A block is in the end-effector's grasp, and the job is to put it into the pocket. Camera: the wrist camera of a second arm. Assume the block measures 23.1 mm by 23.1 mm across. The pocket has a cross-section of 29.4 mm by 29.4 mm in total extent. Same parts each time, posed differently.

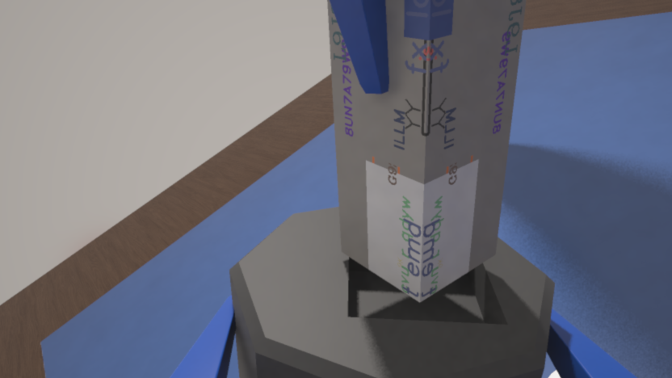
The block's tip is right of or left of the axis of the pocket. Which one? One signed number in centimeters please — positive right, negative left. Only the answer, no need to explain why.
-0.1
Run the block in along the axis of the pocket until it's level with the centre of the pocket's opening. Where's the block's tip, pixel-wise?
(415, 263)

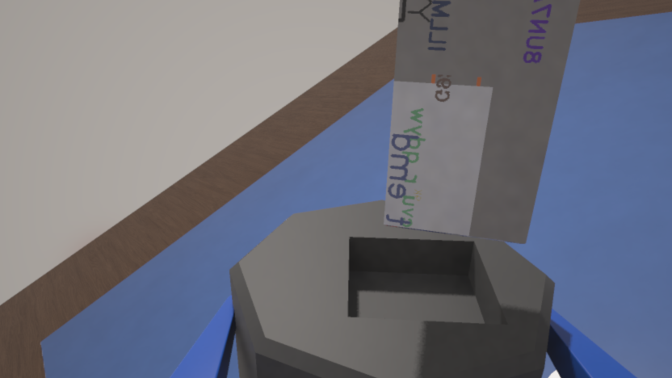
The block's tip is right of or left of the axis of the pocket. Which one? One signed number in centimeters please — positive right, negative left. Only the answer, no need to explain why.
0.5
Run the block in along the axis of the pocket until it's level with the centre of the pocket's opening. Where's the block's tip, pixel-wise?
(442, 285)

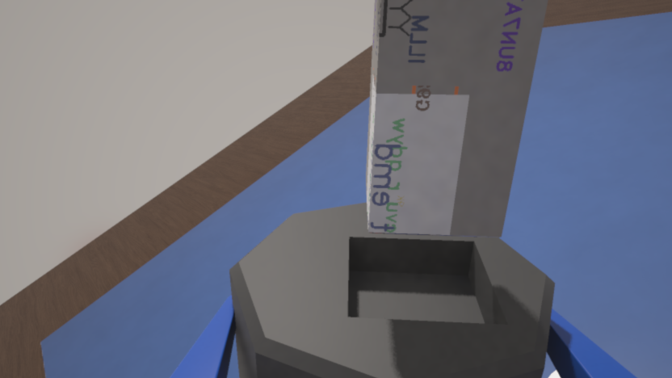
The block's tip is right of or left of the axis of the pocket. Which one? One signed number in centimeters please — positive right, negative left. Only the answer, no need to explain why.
0.0
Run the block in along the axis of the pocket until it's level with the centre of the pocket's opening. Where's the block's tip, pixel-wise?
(418, 274)

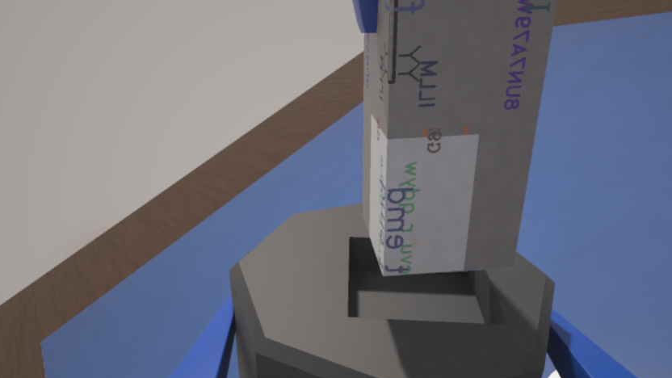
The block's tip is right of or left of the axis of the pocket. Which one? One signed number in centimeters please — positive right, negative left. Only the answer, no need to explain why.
0.2
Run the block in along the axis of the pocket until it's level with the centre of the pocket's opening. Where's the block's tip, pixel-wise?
(424, 284)

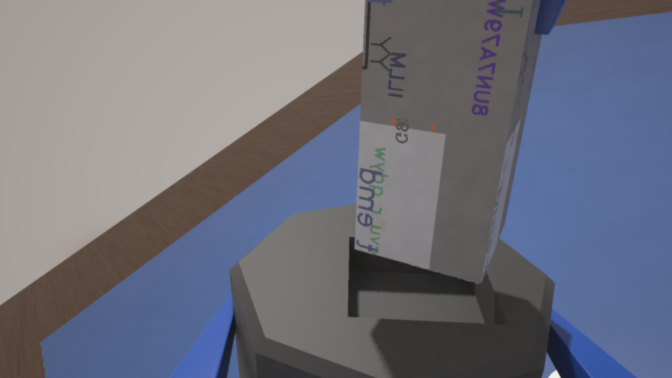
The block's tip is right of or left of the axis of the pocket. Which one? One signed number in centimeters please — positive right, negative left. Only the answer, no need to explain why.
0.2
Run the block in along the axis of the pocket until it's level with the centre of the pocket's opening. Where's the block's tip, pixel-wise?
(426, 283)

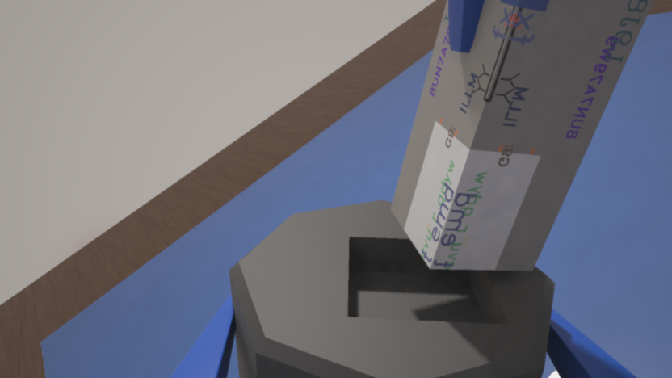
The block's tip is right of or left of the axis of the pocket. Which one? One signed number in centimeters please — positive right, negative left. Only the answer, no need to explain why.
0.7
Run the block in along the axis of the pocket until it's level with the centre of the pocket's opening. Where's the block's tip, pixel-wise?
(453, 258)

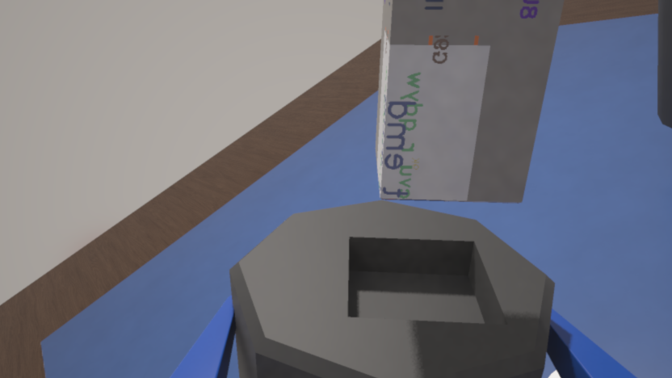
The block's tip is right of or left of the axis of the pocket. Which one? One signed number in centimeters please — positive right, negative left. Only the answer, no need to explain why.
0.2
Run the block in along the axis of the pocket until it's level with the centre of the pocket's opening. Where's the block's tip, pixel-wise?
(426, 279)

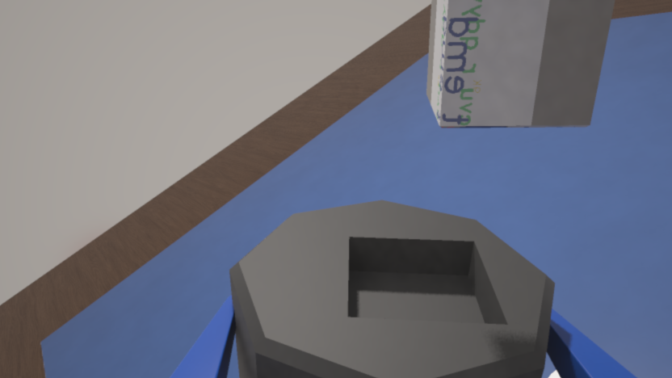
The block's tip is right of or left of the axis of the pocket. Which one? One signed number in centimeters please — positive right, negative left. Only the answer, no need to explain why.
1.0
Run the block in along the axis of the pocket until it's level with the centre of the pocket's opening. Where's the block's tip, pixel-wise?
(469, 272)
